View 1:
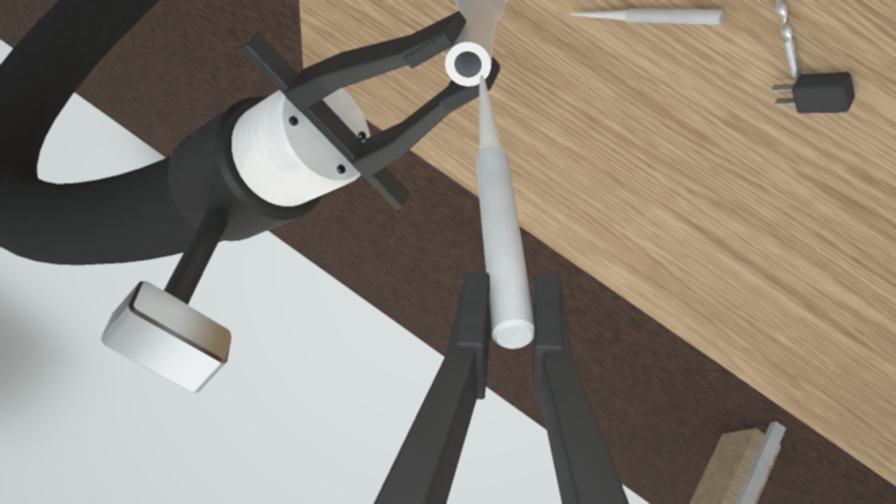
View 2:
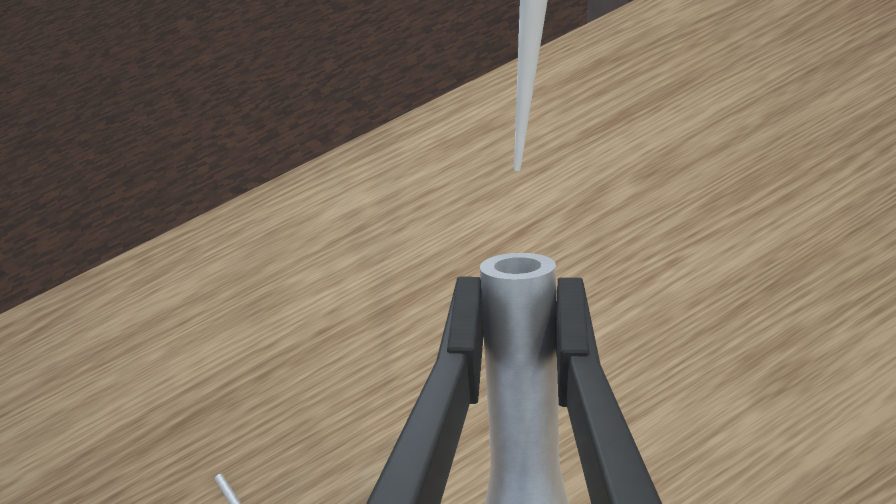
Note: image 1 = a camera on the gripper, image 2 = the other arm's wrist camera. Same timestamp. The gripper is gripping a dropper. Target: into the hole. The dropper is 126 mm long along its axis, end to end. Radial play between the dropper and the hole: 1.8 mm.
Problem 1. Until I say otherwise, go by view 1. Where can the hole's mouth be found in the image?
(467, 64)
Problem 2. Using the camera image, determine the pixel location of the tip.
(481, 76)
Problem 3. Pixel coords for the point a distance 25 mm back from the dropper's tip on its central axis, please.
(486, 111)
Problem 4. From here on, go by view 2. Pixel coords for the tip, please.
(517, 170)
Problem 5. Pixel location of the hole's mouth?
(517, 265)
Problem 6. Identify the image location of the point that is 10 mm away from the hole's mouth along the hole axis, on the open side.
(516, 225)
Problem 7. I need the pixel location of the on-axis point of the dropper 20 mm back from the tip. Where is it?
(525, 85)
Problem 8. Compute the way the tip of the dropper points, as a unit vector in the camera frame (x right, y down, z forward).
[-0.07, 0.96, 0.28]
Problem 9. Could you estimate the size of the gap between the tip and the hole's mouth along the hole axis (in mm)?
21
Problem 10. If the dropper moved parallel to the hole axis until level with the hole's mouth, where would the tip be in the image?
(520, 253)
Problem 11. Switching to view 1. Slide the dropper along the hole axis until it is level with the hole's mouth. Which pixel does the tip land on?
(485, 54)
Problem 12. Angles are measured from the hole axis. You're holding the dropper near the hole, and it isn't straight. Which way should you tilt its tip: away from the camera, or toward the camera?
away
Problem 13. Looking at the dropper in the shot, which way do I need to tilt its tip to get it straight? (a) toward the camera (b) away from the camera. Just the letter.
b
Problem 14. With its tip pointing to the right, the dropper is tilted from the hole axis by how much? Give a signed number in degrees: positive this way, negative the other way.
-8
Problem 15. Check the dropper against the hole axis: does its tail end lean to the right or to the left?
Right
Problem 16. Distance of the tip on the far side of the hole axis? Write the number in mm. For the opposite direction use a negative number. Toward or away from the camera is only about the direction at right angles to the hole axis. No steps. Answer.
-6
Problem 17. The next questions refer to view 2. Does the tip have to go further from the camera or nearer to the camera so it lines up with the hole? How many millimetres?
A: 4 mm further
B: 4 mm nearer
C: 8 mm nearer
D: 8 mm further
C
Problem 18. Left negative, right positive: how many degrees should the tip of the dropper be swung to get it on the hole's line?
8°
